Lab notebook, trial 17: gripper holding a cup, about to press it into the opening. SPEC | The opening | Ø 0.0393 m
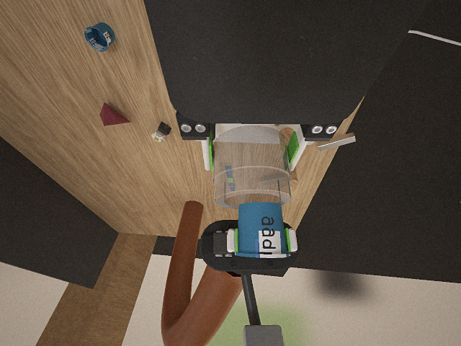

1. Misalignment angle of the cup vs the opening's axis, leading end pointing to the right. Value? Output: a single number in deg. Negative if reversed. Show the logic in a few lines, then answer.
Leading end at [259, 205]
30 mm back along its center line: [261, 250]
If it were straight, that would be at [262, 250]
The difference has a component of 1.6 px to the left
At about 1.52 px/mm, that's 1.6 / 1.52 = 1.1 mm
Its back end leans asin(1.1 / 30) = 2° that way, so its leading end points to the right
Final answer: 2
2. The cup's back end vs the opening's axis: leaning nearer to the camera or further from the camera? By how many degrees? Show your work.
If it were straight, the cup would be seen about 77° from end-on
It's seen about 81° from end-on
Its back end leans 81 - 77 = 4° further from the camera, so its leading end points nearer to the camera
Final answer: 4° further
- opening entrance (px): [252, 201]
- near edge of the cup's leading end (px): [259, 202]
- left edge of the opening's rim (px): [224, 202]
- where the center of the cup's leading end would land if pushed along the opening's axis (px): [259, 202]
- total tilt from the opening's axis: 5°
